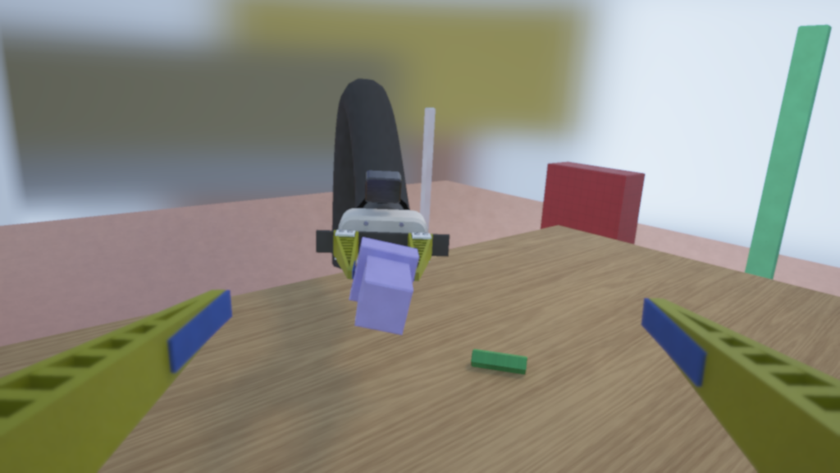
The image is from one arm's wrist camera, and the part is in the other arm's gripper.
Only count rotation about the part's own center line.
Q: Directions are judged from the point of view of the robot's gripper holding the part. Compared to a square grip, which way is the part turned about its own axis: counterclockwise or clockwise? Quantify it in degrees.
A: 11 degrees counterclockwise
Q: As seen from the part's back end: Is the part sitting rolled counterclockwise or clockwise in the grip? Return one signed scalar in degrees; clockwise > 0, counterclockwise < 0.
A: -11
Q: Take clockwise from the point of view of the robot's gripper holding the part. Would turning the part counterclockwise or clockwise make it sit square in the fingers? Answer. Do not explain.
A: clockwise
